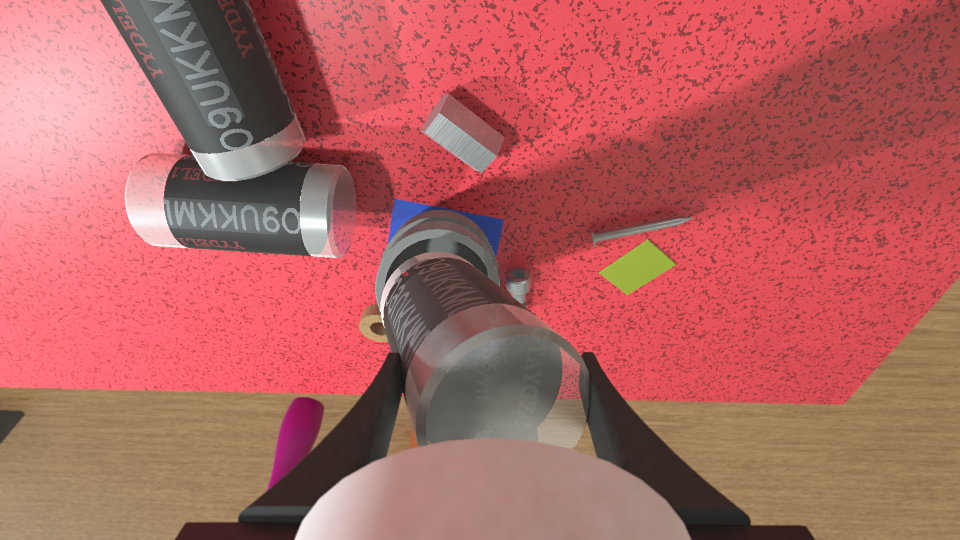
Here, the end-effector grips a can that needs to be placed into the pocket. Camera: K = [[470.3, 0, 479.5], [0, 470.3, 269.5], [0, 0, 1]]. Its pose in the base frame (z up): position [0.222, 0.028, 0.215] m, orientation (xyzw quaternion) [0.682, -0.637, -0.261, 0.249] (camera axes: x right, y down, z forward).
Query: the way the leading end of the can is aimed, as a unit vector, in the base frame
[-0.47, 0.29, -0.83]
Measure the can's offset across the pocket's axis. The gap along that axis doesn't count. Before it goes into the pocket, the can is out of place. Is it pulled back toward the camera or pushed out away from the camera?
Pushed out
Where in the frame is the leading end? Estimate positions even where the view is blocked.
(434, 303)
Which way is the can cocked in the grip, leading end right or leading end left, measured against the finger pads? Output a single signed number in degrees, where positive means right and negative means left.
-18
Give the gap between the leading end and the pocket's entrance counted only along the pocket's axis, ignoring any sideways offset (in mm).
9
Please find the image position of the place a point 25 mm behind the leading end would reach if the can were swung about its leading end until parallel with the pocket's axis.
(432, 323)
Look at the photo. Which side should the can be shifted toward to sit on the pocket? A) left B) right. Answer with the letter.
B
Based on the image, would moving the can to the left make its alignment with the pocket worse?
Yes
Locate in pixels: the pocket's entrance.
(438, 290)
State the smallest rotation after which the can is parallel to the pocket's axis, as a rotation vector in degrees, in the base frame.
[-11, -1, 6]
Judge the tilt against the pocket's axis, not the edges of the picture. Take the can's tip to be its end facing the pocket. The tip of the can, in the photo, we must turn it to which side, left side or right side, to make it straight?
right
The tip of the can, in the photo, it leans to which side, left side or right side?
left
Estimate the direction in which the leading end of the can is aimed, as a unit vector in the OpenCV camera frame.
[-0.29, -0.23, 0.93]
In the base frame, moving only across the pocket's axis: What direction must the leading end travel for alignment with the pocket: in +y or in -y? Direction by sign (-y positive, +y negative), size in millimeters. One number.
+1
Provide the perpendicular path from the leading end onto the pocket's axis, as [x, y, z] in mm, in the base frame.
[2.7, -1.2, -1.6]
